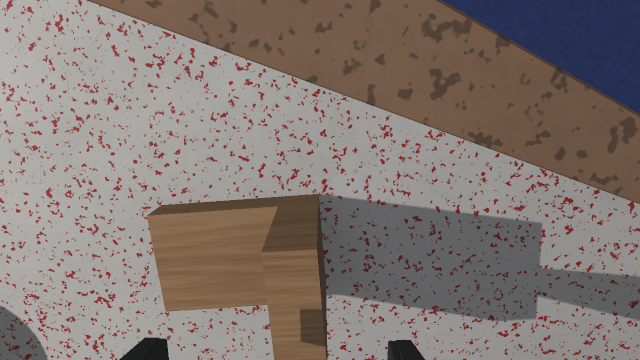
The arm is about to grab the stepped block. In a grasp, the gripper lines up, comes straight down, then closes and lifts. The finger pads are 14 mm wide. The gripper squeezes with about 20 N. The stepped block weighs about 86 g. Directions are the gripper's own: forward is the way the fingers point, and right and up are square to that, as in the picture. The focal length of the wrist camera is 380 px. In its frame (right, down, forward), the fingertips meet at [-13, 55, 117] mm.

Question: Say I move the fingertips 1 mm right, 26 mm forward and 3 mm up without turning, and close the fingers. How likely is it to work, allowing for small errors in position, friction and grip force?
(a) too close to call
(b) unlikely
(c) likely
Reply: a

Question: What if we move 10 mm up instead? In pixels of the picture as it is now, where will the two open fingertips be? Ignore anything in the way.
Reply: [166, 329] and [388, 331]

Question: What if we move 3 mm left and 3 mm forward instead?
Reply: [162, 349] and [374, 351]

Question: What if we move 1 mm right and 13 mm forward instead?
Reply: [188, 330] and [384, 331]
